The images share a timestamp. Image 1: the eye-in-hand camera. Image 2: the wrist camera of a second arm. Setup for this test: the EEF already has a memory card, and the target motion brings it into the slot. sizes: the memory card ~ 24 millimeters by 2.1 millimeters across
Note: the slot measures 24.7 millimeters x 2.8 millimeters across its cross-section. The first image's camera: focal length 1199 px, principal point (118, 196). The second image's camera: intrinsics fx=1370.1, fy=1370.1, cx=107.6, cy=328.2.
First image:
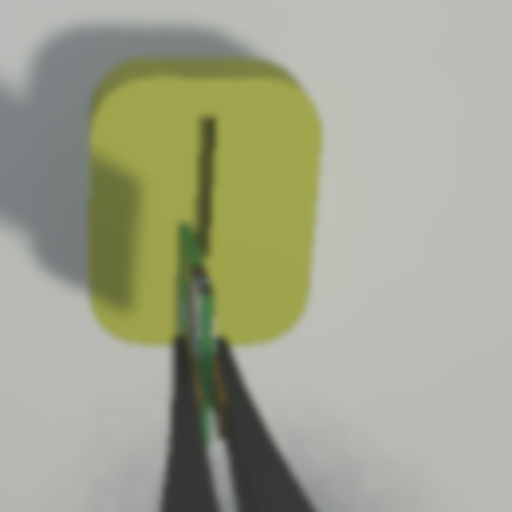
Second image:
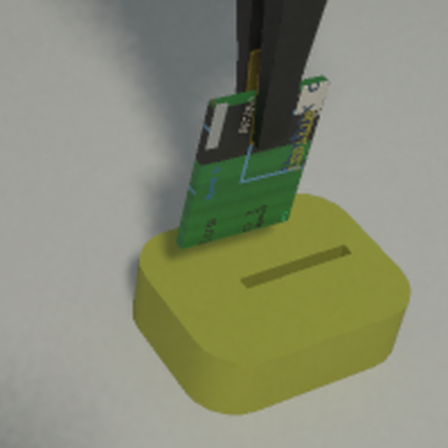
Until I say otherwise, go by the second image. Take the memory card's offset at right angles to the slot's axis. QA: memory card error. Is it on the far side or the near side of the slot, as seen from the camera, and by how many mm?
Near side, 6.3 mm
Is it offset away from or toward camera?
Toward
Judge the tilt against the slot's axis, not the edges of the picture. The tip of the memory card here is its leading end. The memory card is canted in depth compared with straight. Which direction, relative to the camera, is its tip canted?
Toward the camera
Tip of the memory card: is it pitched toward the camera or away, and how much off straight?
Toward, 2°
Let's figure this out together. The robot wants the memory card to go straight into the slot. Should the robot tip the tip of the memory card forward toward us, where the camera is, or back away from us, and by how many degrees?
Back away from us, 2 degrees.
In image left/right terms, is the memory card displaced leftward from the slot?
Yes
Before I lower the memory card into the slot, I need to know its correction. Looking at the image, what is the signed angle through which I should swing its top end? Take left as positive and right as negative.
3°
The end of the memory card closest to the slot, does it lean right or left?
It leans left.
